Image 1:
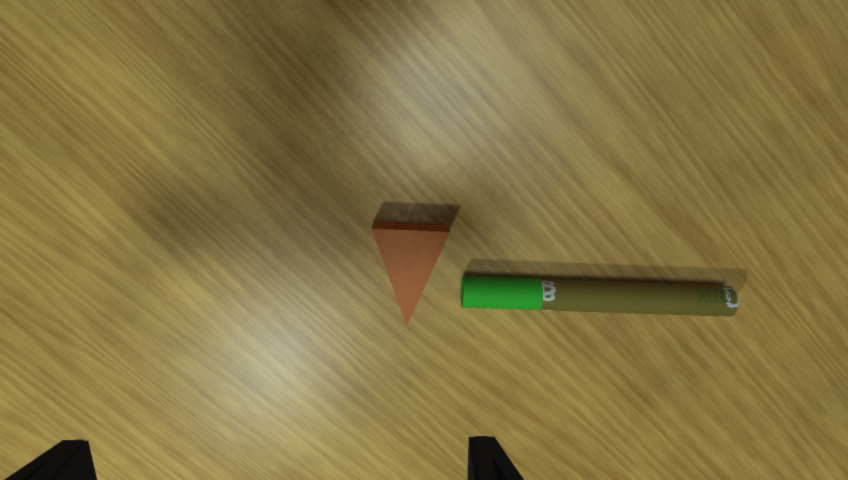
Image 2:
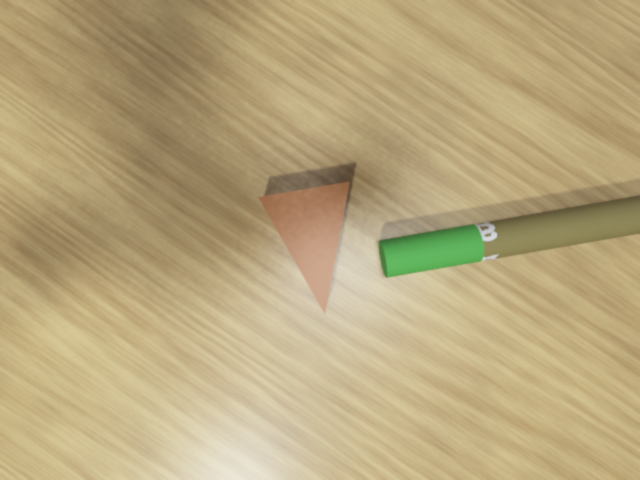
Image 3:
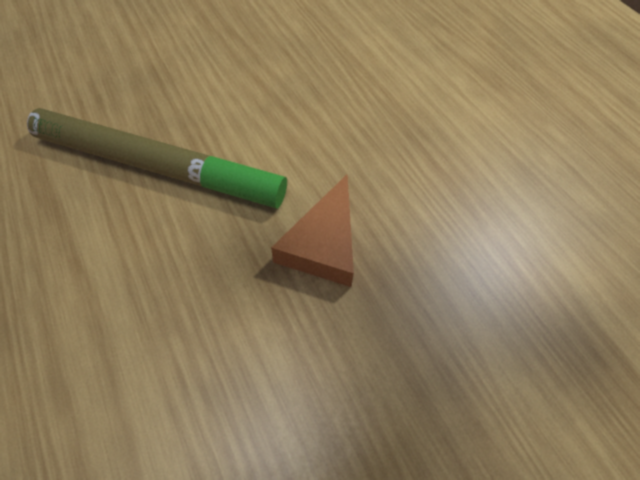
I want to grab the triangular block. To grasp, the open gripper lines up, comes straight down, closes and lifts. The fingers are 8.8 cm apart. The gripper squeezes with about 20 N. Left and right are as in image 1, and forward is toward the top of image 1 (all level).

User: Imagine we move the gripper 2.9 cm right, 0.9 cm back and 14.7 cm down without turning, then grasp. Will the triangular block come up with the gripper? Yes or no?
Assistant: No

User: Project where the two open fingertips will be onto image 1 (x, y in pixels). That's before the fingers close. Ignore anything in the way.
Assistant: (320, 270) and (501, 269)

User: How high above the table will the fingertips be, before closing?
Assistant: 1.9 cm

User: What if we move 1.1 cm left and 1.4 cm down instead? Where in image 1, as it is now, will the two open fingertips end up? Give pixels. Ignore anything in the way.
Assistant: (81, 430) and (420, 427)

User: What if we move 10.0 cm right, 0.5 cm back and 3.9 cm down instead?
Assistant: (494, 389) and (779, 387)
